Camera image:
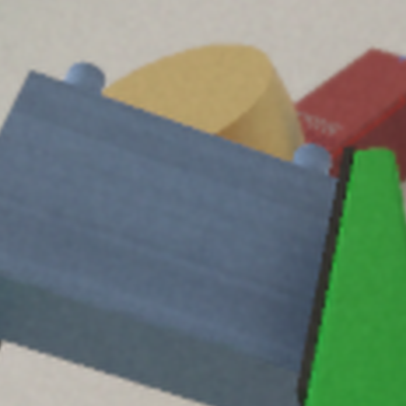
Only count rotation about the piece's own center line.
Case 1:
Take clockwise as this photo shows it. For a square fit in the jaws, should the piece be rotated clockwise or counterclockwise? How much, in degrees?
Counterclockwise, 28°

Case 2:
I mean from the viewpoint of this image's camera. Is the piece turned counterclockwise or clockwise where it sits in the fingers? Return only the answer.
Clockwise

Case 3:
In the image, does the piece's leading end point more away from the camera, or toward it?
Away
